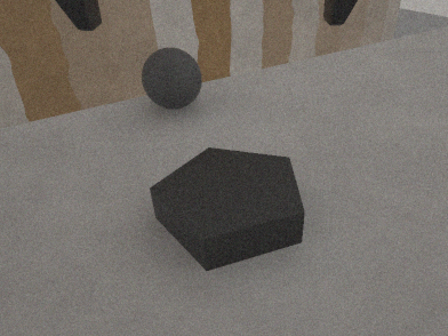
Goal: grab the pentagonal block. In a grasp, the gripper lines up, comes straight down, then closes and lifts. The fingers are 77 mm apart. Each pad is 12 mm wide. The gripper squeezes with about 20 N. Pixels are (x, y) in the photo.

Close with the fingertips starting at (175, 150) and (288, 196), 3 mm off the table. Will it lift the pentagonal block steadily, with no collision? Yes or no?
No
